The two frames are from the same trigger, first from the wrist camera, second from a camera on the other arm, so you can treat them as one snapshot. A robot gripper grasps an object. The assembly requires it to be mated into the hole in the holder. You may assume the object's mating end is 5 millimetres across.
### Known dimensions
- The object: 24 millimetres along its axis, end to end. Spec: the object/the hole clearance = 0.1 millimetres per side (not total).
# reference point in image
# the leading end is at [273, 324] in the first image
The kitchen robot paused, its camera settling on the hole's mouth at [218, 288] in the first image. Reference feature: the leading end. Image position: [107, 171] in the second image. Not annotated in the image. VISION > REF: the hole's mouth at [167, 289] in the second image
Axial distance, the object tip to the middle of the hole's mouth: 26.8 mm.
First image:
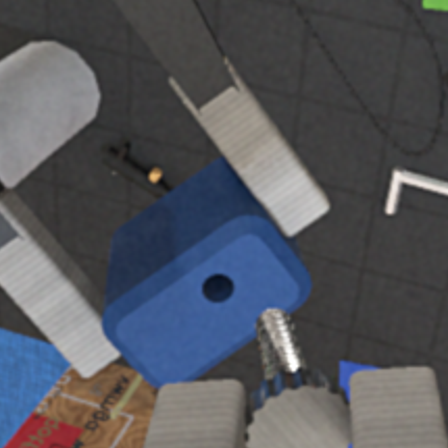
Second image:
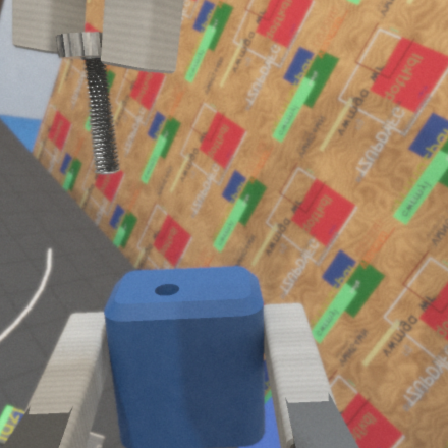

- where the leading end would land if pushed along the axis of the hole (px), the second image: [122, 298]
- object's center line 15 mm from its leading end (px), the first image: [289, 386]
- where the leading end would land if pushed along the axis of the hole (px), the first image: [252, 243]
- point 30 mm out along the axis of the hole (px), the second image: [155, 150]
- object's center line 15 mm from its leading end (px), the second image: [98, 90]

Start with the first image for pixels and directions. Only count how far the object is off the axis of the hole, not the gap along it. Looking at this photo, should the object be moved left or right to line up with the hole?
It should be moved left.

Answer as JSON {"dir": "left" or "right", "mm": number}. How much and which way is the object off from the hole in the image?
{"dir": "right", "mm": 7}

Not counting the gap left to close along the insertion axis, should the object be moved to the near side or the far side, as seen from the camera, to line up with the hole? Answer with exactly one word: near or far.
far

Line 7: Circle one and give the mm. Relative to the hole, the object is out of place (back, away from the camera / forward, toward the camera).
Forward, toward the camera, 7 mm
